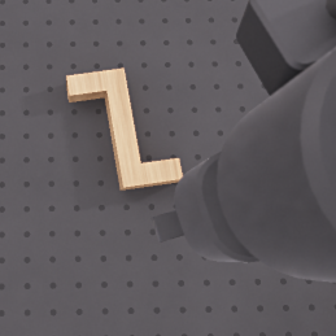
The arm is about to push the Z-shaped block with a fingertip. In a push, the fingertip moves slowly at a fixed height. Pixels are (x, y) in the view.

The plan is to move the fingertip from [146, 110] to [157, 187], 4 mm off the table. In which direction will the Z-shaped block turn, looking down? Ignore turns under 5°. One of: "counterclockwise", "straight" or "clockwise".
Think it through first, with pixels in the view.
In the view, it goes mostly down.
The center of mass is at [122, 129].
The push's line passes right of the center of mass.
Pushing down, right of the center of mass, turns it clockwise.
Answer: clockwise
